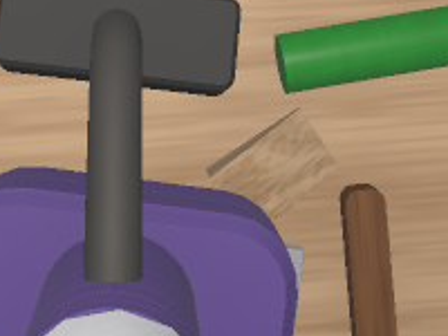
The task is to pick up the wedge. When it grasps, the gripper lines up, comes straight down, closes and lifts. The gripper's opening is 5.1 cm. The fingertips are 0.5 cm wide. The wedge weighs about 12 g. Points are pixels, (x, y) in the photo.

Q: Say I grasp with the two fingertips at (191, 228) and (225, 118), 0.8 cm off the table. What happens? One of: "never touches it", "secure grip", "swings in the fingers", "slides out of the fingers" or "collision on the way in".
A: slides out of the fingers
